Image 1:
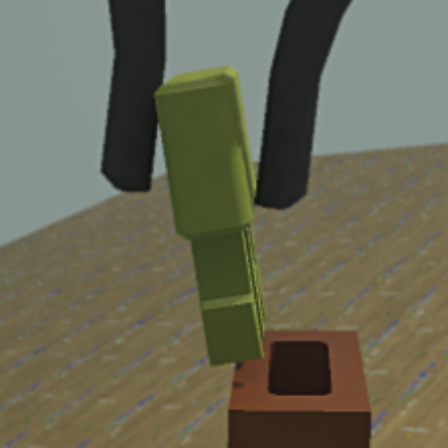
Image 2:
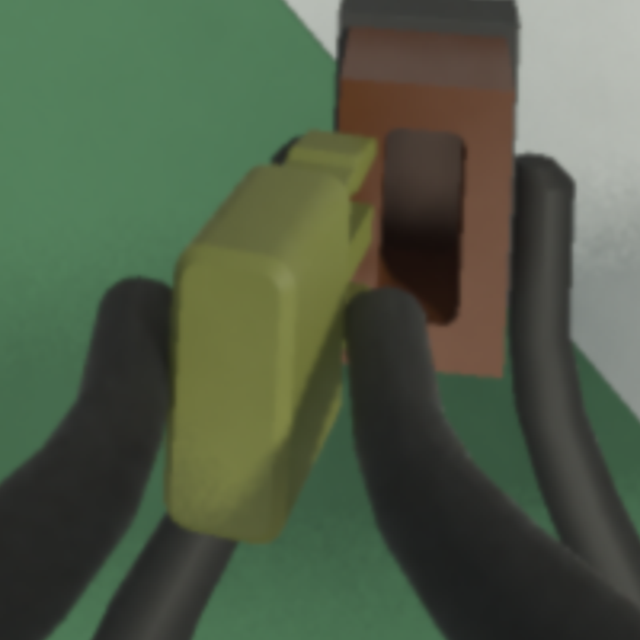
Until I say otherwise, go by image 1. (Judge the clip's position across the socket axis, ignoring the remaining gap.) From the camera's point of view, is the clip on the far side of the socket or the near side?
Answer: The far side
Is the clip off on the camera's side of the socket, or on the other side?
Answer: the other side
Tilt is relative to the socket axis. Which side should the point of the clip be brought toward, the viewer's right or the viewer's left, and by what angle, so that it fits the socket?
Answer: The viewer's left, 10.1°
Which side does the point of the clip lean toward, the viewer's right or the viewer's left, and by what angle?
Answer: The viewer's right, 10.1°
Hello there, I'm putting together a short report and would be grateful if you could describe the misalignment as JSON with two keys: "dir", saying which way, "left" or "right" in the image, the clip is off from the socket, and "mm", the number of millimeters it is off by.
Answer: {"dir": "left", "mm": 8.1}
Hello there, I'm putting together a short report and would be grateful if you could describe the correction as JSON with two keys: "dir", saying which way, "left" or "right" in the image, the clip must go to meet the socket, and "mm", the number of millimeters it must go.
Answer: {"dir": "right", "mm": 8.1}
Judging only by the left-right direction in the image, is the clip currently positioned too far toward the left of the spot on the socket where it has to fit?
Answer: Yes
